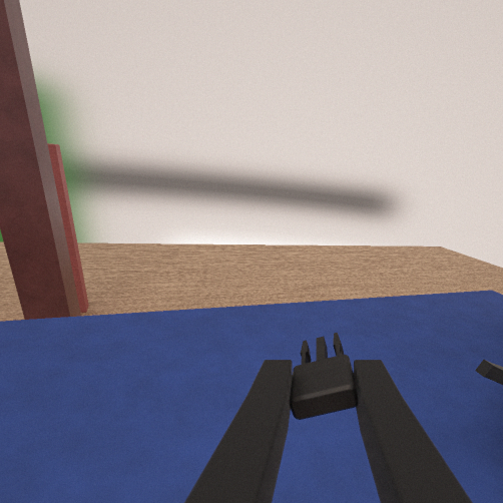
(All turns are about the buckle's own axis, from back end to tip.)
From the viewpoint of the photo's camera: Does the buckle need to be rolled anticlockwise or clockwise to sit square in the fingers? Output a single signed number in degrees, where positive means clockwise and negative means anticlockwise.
+15

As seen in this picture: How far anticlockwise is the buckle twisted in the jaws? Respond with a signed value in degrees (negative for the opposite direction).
+15
